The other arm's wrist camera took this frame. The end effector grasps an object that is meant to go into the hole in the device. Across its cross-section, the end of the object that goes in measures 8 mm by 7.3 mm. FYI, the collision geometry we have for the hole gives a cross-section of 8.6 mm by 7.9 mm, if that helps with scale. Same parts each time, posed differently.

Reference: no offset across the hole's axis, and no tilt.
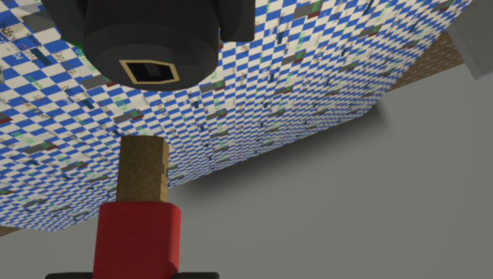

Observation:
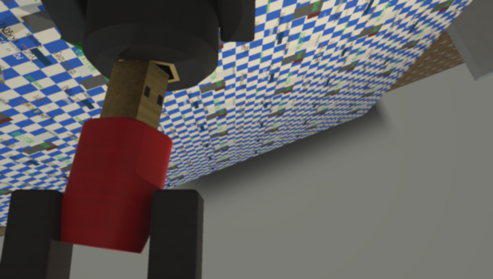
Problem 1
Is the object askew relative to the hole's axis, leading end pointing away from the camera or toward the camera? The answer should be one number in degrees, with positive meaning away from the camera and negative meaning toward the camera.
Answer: 0
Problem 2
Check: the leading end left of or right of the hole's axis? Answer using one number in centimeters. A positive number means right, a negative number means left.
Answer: -0.14
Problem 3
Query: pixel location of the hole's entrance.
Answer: (151, 72)

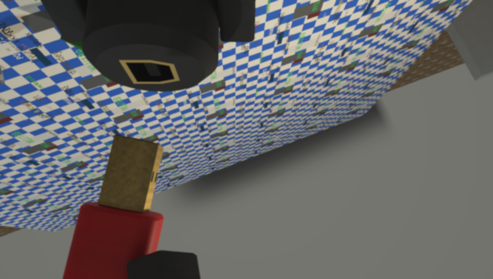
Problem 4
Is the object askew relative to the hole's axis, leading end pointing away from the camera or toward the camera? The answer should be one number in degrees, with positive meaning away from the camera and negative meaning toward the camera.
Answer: -11
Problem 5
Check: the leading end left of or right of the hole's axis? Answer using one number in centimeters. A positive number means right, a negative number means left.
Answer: -0.10
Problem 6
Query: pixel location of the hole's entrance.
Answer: (151, 72)

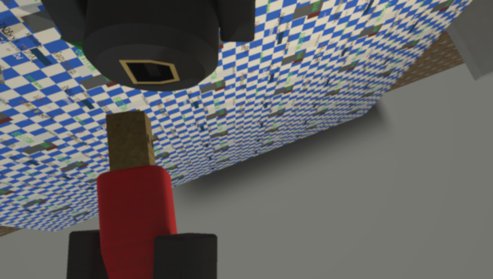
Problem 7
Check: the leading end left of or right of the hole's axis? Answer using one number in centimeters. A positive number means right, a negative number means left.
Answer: -0.36
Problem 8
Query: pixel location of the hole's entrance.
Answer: (151, 72)
